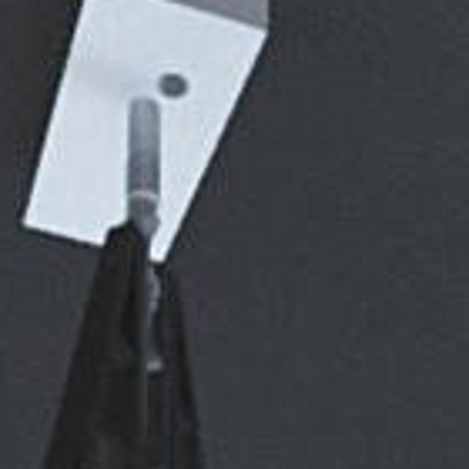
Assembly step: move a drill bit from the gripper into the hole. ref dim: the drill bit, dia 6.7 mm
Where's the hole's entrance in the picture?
(172, 86)
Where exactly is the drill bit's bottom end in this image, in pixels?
(144, 108)
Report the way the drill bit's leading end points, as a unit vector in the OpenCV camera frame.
[0.03, -0.76, 0.65]
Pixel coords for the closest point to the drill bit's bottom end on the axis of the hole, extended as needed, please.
(170, 99)
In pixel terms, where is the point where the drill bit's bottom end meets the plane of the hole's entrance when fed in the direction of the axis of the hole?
(146, 94)
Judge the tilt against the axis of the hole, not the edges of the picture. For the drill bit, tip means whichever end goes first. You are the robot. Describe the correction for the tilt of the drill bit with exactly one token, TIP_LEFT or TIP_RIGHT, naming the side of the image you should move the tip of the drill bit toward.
TIP_RIGHT
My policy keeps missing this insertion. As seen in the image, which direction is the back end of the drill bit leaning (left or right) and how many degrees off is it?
Right, 5.7 degrees
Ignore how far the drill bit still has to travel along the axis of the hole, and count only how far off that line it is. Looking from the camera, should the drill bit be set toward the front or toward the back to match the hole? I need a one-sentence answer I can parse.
It should be set toward the front.
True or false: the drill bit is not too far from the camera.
False
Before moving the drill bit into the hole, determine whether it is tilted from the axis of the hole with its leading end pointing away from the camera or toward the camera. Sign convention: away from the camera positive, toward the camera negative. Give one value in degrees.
4.3
